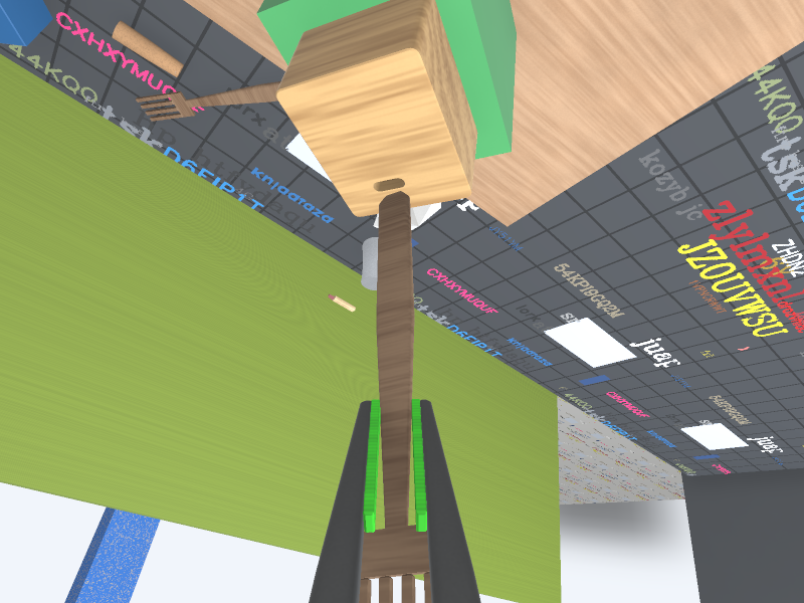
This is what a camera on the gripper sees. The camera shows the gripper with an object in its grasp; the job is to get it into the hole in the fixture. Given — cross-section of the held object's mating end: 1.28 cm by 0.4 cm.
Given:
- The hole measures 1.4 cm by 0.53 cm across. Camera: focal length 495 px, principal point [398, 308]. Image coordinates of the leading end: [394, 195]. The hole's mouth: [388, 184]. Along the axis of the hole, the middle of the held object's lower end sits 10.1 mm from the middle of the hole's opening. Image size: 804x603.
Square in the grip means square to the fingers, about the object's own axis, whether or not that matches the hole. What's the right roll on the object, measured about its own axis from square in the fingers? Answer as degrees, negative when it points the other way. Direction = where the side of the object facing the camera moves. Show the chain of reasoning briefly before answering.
Across its leading end, its midline runs from [385, 198] to [403, 192]
Square in the fingers, that would run from [384, 195] to [404, 195]
So it's rolled about 21° left
=> -21

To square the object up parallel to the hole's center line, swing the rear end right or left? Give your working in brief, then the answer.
Leading end at [394, 195]
50 mm back along its center line: [395, 292]
If it were straight, that would be at [371, 301]
The difference has a component of 20.2 px right
At about 2.98 px/mm, that's 20.2 / 2.98 = 6.8 mm
Its rear end leans asin(6.8 / 50) = 8° that way, so its leading end points left
=> Left

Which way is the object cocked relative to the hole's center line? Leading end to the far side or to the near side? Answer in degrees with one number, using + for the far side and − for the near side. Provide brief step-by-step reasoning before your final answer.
If it were straight, the object would be seen about 46° from end-on
It's seen about 38° from end-on
Its rear end leans 46 - 38 = 8° to the near side, so its leading end points to the far side
=> 8

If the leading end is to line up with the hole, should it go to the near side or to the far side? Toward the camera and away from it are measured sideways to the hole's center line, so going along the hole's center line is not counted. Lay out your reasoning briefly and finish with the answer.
Leading end at [394, 195], hole at [388, 184]
Gap along the axis ≈ 10.1 mm
Pushed straight in, it lands at [398, 177]
Its miss has a component of 9.3 px to the near side
Scale that way ≈ 1.8 px/mm
Offset = 9.3 / 1.8 = 5.2 mm
=> Far side

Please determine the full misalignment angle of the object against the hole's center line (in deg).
11 degrees
